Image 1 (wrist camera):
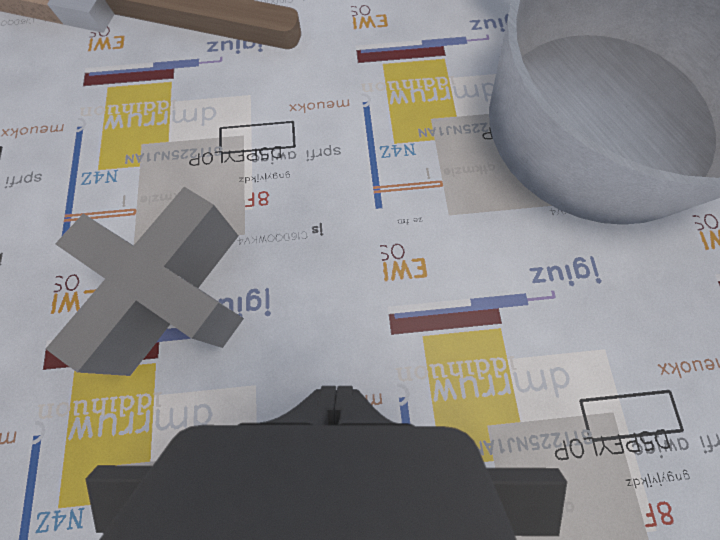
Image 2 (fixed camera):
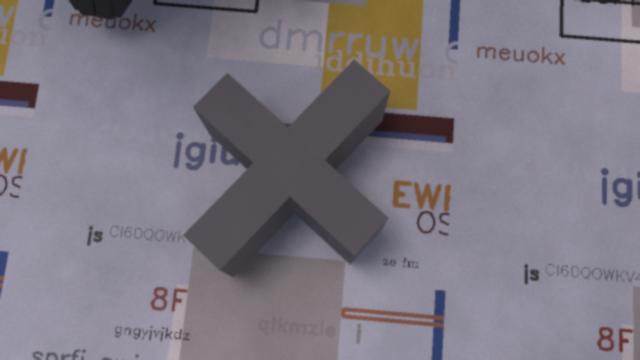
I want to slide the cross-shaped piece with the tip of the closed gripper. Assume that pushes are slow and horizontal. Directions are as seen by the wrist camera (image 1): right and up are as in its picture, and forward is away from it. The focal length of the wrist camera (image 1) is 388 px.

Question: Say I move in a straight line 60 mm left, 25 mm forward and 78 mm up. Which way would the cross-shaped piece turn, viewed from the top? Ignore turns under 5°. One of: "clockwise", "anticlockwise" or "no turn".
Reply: anticlockwise
